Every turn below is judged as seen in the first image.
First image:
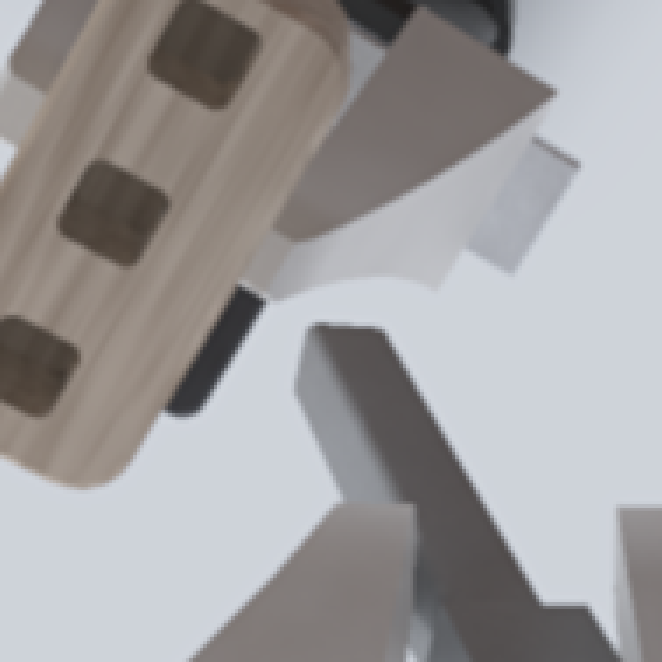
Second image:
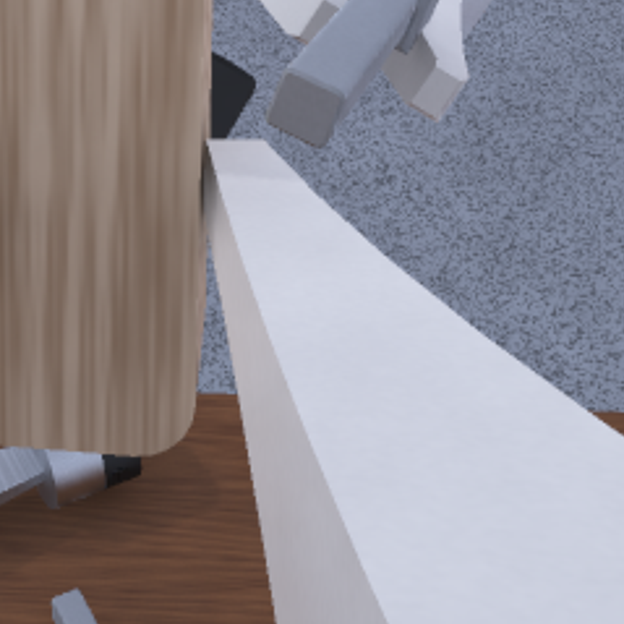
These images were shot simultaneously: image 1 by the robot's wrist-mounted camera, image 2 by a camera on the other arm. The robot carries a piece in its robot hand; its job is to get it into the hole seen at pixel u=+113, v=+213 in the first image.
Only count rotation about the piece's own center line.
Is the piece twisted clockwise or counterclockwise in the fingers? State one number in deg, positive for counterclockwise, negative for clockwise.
-14

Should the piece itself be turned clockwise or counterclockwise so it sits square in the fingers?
counterclockwise
